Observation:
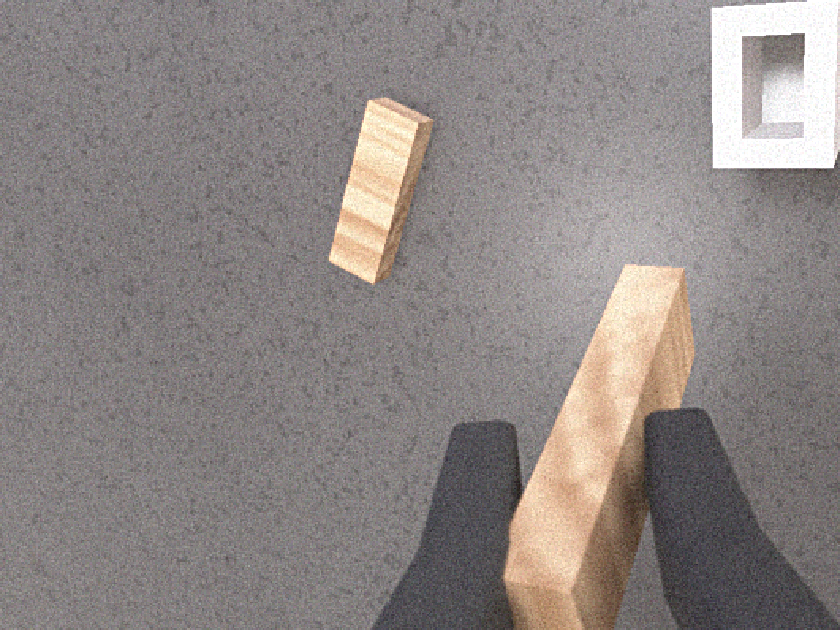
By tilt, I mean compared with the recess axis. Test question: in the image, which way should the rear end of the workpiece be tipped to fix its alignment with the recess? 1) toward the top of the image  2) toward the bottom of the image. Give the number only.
1
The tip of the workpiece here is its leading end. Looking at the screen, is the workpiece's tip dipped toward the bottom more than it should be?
No
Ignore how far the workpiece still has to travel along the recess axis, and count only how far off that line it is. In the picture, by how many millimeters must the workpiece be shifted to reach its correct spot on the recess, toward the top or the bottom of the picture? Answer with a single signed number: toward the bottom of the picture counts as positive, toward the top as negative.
-26.6 mm
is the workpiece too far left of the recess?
yes
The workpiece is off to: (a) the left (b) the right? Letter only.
a
